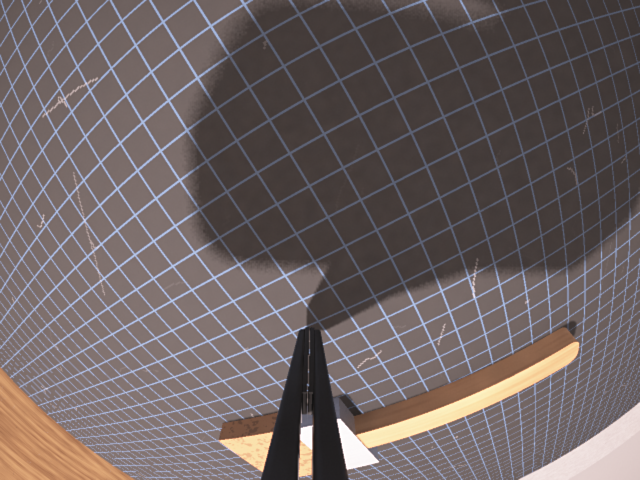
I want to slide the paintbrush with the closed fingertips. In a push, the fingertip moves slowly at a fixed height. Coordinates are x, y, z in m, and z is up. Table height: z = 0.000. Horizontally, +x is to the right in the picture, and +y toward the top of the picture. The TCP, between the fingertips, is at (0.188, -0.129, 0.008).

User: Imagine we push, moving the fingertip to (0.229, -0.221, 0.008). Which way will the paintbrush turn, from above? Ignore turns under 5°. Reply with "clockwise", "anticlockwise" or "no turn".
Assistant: clockwise
